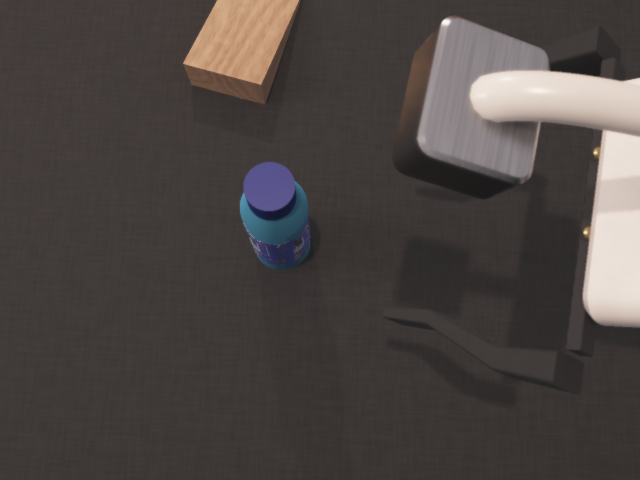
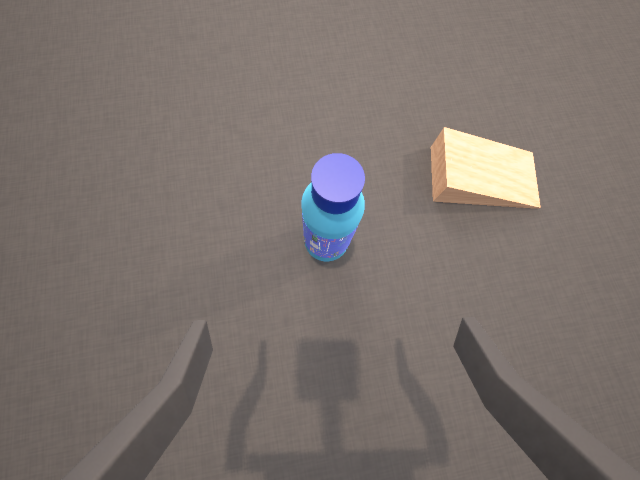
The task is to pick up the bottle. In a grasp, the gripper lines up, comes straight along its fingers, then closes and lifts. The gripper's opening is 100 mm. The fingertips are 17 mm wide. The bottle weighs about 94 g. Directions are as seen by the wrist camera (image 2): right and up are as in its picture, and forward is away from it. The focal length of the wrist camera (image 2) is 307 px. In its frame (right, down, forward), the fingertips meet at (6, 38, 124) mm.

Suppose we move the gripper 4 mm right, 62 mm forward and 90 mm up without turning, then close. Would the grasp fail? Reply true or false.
false
